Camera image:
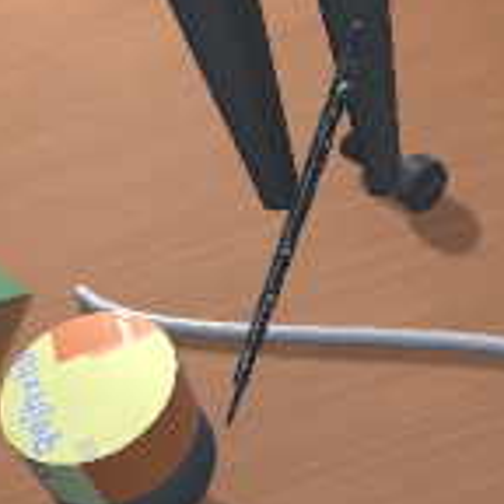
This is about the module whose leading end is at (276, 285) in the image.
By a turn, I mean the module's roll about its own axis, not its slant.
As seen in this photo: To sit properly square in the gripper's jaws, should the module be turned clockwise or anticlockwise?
anticlockwise
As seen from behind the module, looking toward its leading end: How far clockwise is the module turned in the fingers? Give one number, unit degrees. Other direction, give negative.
-30
